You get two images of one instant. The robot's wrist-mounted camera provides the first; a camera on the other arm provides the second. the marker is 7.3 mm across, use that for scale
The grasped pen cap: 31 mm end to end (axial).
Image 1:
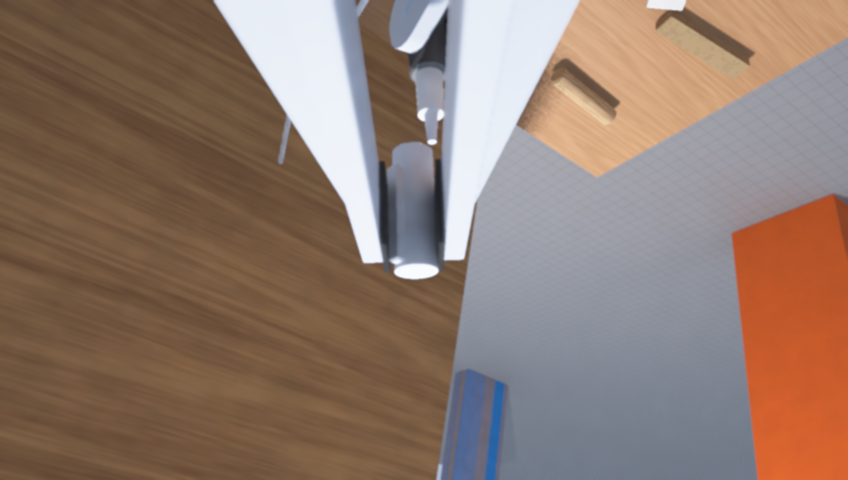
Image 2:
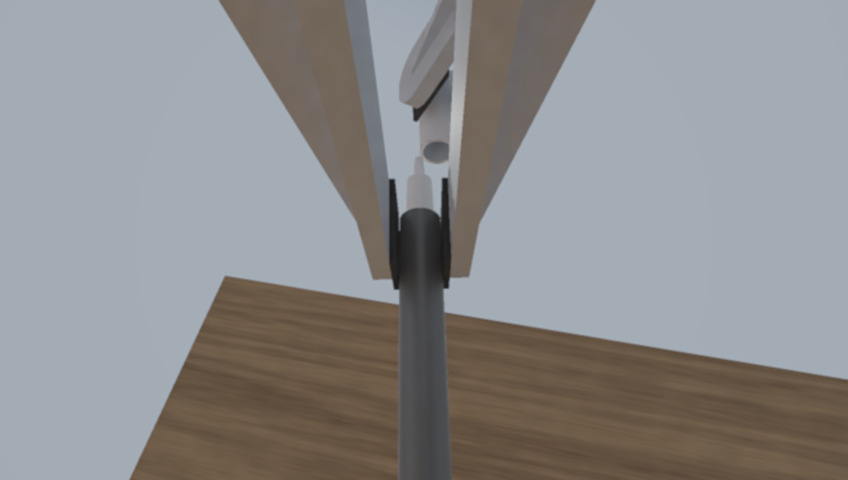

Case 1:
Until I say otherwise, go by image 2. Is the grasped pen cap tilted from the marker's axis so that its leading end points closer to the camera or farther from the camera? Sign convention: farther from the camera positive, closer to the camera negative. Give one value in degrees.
0.0
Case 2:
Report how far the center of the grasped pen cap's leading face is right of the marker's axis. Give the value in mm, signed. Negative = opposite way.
5.1
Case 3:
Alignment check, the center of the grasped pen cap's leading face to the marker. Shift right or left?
Left
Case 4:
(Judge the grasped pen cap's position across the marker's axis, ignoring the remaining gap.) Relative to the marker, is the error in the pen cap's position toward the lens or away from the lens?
Away from the lens
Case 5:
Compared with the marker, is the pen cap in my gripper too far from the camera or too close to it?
It's too far from the camera.
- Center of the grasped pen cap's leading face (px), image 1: (412, 151)
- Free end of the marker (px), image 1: (432, 142)
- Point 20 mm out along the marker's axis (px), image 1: (435, 214)
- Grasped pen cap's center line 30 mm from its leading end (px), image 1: (416, 266)
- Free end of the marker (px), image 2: (418, 159)
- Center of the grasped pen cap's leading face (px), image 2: (437, 152)
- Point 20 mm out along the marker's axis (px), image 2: (417, 106)
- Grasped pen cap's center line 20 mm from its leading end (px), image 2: (435, 101)
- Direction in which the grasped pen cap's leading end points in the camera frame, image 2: [0.02, 0.81, -0.58]
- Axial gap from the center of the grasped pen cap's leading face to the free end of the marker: 3.4 mm
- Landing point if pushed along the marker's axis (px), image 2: (438, 161)
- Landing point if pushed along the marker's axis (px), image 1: (412, 139)
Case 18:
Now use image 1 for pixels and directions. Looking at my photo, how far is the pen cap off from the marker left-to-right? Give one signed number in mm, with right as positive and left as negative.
-5.0 mm
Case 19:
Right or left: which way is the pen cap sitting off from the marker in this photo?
left
